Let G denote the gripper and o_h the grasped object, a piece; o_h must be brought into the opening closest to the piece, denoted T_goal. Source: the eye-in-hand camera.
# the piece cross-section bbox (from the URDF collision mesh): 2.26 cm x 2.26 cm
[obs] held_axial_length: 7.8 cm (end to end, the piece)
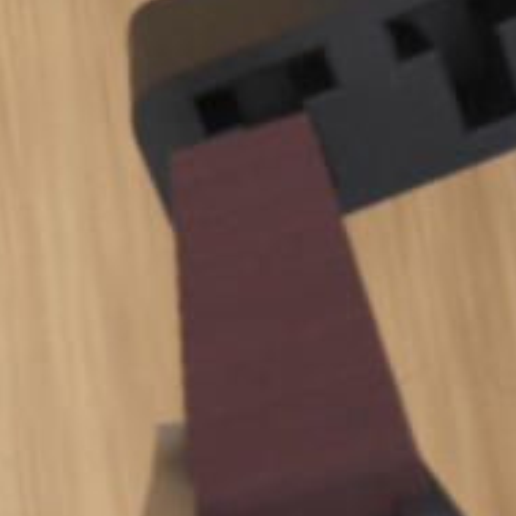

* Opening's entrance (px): [282, 137]
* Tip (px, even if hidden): [258, 193]
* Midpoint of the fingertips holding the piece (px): [275, 441]
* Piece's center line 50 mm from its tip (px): [299, 392]
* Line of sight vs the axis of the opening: 22 degrees
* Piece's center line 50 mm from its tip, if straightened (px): [308, 361]
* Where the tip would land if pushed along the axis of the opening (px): [251, 167]
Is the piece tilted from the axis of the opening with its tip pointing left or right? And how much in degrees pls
Right, 3 degrees
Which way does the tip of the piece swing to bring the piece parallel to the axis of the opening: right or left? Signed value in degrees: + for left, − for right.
3
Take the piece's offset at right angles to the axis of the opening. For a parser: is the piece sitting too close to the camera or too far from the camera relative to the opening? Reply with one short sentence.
It is too far from the camera.
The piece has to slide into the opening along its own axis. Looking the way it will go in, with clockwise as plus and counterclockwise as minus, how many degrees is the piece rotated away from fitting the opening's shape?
+3°
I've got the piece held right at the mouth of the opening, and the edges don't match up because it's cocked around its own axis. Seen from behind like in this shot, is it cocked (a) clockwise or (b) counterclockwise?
a
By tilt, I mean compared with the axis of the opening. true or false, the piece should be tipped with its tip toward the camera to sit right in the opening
false
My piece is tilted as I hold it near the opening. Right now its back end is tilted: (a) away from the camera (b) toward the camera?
a
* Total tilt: 5 degrees
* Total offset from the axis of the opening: 7.3 mm
